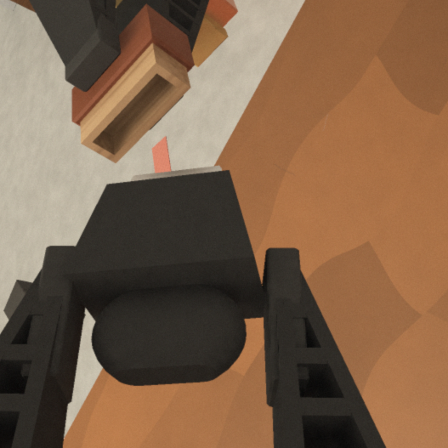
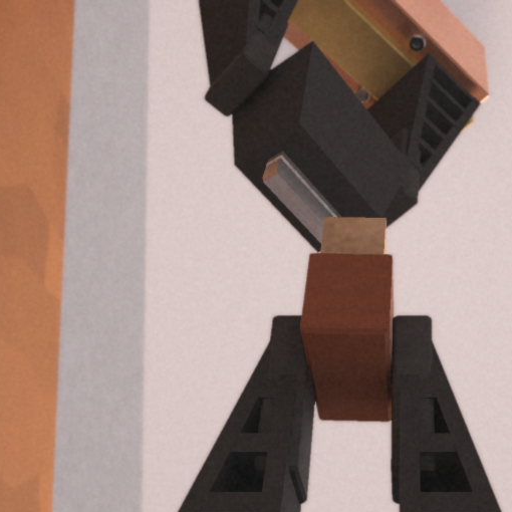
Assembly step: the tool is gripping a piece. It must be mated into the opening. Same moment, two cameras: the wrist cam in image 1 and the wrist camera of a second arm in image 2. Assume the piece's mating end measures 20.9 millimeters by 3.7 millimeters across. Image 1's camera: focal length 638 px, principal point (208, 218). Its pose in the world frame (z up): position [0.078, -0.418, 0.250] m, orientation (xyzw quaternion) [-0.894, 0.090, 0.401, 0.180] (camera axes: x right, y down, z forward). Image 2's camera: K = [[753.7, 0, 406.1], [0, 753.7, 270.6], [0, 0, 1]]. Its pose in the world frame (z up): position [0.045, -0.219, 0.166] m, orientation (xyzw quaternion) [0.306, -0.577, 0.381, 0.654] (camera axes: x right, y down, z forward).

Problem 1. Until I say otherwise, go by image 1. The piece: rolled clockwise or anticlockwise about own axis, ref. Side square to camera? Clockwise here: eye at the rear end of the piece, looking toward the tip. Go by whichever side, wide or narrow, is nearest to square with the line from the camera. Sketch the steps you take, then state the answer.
Across its tip, its midline runs from (136, 180) to (220, 170)
Square to the camera, that would run from (134, 172) to (221, 178)
So it's rolled about 16° anticlockwise
Answer: Anticlockwise
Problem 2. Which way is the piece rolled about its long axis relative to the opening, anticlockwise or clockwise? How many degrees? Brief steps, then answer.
Across its tip, its midline runs from (136, 180) to (220, 170)
Matched to the opening, that would run from (149, 194) to (208, 154)
So it's rolled about 35° clockwise
Answer: Clockwise, 35°
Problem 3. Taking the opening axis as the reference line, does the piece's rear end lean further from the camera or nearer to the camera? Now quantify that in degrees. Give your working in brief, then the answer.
Tip at (177, 175)
30 mm back along its center line: (171, 289)
If it were straight, that would be at (195, 275)
The difference has a component of 13.2 px further from the camera
At about 3.2 px/mm, that's 13.2 / 3.2 = 4.1 mm
Its rear end leans asin(4.1 / 30) = 8° that way, so its tip points nearer to the camera
Answer: Further, 8°
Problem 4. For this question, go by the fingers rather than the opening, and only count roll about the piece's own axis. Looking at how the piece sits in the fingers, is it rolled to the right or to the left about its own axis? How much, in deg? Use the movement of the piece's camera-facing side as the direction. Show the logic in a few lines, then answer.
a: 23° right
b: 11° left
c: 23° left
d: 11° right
Across its tip, its midline runs from (136, 180) to (220, 170)
Square in the fingers, that would run from (134, 175) to (221, 175)
So it's rolled about 11° to the left
Answer: b
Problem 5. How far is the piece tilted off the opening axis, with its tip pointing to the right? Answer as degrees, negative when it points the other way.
+10
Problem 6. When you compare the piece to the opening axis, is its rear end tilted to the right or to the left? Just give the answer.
Left
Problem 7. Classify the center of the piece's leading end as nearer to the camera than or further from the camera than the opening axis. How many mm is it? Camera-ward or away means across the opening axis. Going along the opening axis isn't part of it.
Further, 8.6 mm
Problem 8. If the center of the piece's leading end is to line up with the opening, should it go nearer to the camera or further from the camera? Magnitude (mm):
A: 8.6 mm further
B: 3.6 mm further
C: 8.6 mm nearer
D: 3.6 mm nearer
C
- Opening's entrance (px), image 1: (134, 116)
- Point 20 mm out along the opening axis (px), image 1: (141, 172)
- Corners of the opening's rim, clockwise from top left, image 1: (156, 73), (179, 89), (114, 155), (92, 142)
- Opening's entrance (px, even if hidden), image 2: (359, 266)
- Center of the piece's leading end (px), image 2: (303, 214)
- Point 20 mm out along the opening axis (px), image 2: (365, 188)
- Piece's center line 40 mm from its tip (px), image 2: (328, 114)
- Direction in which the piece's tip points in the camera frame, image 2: [-0.04, 0.64, -0.76]
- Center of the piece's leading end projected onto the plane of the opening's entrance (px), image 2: (296, 266)
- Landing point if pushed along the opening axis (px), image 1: (171, 140)
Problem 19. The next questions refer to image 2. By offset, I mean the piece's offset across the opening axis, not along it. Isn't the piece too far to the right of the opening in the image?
No
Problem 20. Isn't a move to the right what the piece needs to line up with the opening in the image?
Yes
